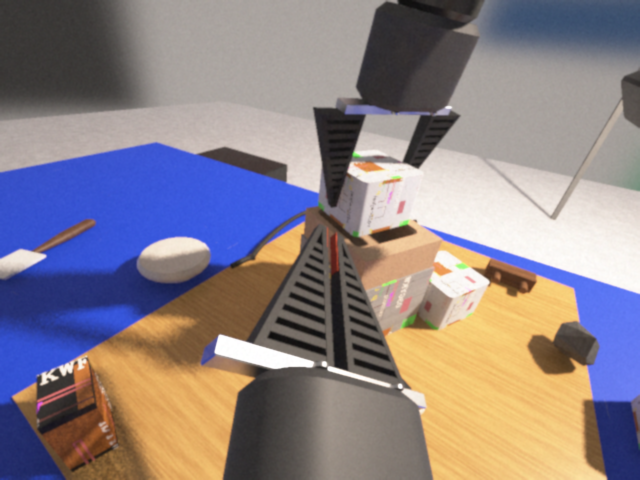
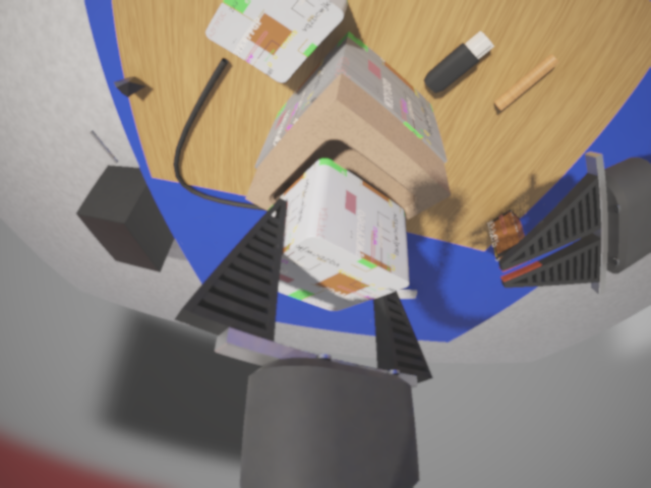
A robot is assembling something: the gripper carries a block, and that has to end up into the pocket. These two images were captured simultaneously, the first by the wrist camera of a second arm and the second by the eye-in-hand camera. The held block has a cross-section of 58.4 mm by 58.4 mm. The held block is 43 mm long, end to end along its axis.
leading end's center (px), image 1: (362,213)
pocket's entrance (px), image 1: (366,221)
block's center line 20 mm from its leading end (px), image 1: (366,191)
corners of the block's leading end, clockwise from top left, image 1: (315,204), (367,194), (411,223), (354,238)
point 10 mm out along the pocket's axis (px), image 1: (368,210)
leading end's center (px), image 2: (333,212)
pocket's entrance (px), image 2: (342,200)
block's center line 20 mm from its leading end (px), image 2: (330,242)
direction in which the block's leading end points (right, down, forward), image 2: [0.10, -0.83, 0.55]
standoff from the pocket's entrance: 4.0 mm
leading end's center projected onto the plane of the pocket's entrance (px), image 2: (334,206)
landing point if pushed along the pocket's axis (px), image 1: (361,217)

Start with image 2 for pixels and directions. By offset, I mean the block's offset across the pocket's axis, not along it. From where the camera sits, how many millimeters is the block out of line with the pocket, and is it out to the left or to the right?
3.8 mm, to the left

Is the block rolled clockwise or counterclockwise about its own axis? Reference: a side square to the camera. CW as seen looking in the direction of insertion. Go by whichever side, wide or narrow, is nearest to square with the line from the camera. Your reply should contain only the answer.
clockwise

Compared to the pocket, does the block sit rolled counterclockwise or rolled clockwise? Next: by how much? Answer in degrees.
0°

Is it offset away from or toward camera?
Away

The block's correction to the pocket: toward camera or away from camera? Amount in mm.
Toward camera, 5.9 mm.

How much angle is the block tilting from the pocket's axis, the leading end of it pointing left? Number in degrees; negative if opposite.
1

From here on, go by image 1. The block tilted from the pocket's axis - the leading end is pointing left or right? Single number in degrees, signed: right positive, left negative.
1

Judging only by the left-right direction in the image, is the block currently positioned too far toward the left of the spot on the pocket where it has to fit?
Yes

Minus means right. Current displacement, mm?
5.0 mm
